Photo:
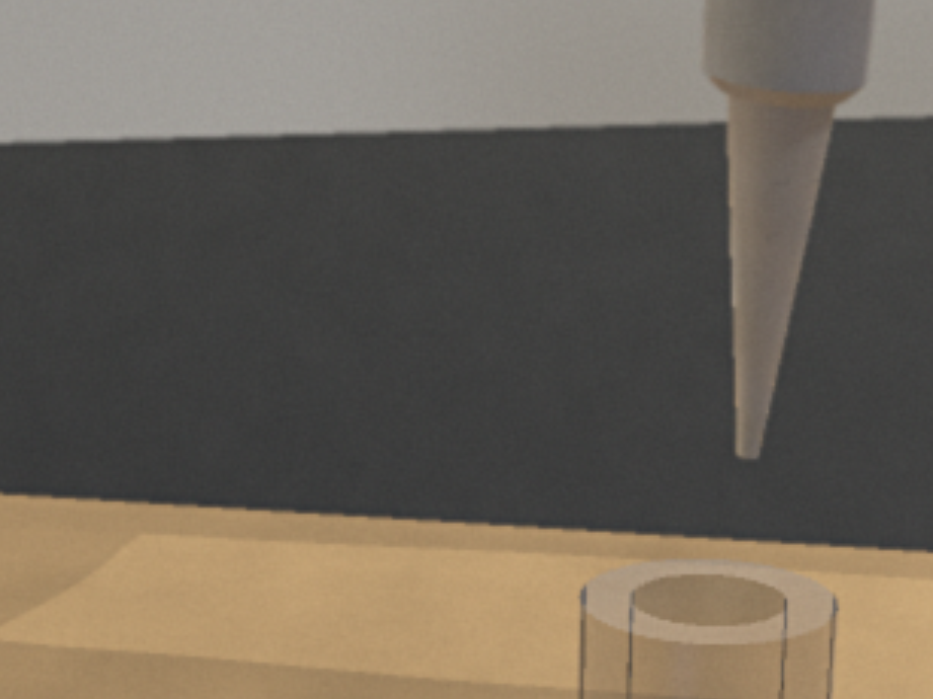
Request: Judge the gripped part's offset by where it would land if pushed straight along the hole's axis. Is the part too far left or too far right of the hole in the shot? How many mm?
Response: Right, 1.9 mm
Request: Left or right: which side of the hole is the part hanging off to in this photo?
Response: right
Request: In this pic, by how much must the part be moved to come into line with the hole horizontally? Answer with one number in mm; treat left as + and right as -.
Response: +1.9 mm
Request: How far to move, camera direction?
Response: 2.1 mm away from the camera.
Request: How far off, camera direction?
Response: 2.1 mm too close to the camera.
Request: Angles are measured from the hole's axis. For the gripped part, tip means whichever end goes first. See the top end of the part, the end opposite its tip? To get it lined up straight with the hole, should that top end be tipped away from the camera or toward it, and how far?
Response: Away from the camera, 5 degrees.
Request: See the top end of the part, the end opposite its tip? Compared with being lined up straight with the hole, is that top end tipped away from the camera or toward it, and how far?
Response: Toward the camera, 5 degrees.
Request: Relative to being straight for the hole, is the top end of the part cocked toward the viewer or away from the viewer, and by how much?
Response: Toward the viewer, 5°
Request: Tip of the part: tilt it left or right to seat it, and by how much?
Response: Right by 3°
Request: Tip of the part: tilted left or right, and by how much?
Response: Left by 3°
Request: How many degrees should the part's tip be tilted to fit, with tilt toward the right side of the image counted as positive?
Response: 3°
